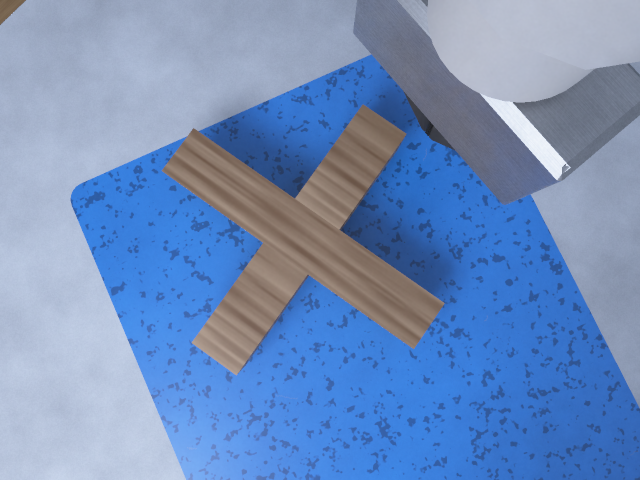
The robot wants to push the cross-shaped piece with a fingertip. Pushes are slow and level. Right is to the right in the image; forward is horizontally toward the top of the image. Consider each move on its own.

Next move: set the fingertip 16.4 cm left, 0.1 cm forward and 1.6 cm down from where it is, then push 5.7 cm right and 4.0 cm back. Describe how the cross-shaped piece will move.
It slides along with almost no turn.

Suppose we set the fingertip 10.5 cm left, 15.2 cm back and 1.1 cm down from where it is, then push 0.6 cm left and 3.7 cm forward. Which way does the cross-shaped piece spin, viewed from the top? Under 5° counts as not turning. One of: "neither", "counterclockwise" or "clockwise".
clockwise

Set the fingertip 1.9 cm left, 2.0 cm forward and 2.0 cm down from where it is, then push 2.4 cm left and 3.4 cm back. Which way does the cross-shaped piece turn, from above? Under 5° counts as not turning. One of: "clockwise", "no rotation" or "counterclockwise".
no rotation

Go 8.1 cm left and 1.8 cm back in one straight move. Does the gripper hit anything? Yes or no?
Yes

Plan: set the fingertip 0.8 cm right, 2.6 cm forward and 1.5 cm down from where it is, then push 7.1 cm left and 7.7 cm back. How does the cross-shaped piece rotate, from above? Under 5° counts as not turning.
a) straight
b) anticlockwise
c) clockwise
a

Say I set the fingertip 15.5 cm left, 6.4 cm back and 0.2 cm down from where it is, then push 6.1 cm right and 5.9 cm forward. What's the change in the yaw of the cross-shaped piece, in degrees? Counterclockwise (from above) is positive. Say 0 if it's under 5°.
-33

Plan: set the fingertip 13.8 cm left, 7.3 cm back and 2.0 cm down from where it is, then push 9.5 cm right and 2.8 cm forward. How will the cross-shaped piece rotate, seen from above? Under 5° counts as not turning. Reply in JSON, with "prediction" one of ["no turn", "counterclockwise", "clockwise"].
{"prediction": "clockwise"}

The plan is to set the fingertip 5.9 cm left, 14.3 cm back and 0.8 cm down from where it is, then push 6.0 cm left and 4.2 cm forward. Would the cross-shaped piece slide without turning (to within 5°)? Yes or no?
No

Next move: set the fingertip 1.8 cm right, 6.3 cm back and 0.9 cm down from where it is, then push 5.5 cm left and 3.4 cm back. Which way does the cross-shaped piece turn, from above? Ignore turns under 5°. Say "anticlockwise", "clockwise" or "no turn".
clockwise

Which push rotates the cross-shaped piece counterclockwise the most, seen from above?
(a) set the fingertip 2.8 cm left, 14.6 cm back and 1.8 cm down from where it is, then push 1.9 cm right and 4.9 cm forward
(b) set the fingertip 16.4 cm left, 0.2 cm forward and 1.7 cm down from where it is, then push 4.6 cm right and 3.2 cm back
(a)
